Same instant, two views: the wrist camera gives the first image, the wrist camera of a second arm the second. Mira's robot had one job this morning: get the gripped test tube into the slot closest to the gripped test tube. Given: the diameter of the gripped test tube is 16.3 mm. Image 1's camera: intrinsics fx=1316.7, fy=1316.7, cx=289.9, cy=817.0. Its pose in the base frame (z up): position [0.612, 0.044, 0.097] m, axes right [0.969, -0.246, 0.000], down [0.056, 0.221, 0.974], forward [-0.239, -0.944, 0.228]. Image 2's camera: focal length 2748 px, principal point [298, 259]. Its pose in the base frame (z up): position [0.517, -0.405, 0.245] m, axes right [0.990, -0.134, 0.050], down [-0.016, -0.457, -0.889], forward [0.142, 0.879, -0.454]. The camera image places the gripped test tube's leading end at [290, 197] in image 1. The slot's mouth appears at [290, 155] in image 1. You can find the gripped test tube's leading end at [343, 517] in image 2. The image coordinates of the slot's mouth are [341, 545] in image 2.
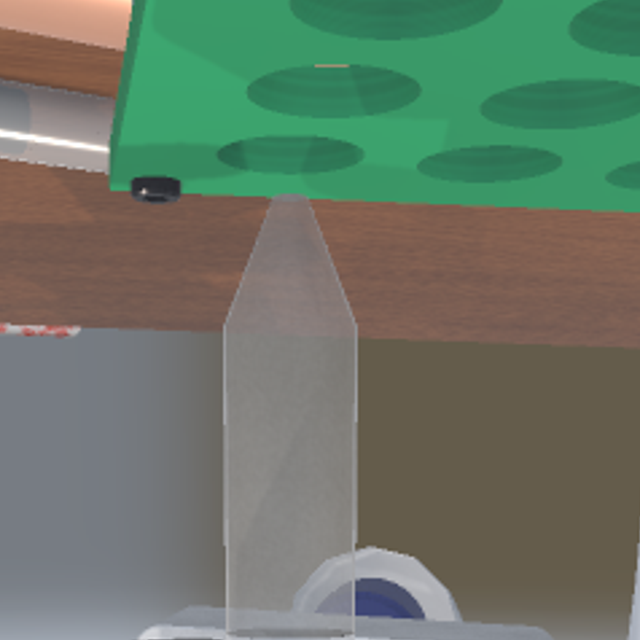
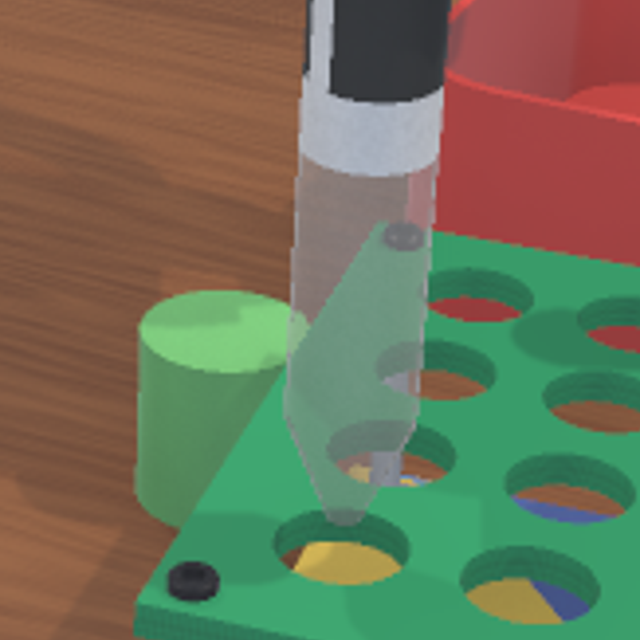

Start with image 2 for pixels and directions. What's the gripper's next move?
It's lined up and straight, so push it straight in.
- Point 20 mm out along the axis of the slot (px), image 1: [290, 336]
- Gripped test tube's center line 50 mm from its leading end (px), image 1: [290, 624]
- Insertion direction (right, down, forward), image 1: [0.00, -0.97, -0.23]
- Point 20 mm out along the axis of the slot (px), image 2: [351, 408]
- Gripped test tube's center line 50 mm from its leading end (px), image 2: [368, 154]
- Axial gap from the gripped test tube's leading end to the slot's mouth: 4.4 mm
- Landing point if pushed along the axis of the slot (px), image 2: [341, 547]
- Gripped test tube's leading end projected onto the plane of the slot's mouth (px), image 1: [290, 156]
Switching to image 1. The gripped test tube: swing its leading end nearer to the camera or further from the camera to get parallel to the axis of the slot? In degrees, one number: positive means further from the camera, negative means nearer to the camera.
0
